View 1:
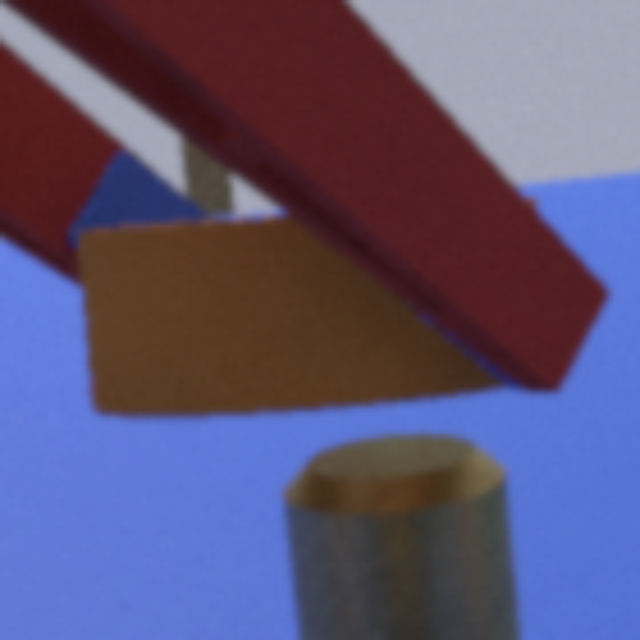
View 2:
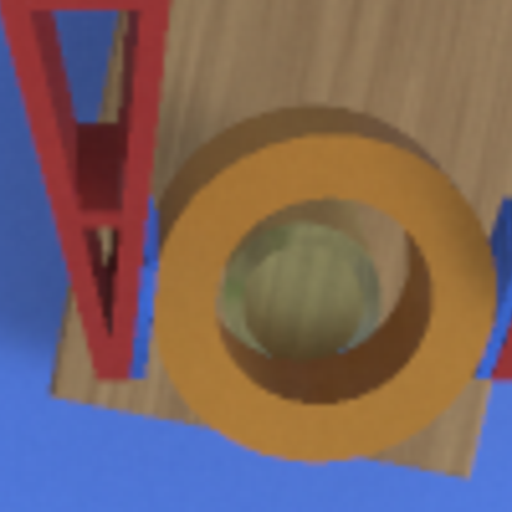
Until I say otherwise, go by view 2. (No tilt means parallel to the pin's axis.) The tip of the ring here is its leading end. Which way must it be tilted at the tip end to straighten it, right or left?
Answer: right
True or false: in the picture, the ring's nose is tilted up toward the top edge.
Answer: True
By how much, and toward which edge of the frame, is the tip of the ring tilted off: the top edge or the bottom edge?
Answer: 6° toward the top edge
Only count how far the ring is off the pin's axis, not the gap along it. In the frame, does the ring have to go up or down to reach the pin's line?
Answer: It has to go down in the frame.
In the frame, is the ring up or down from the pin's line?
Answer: It's up from the line in the frame.
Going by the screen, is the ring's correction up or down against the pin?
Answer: The correction is down on the screen.
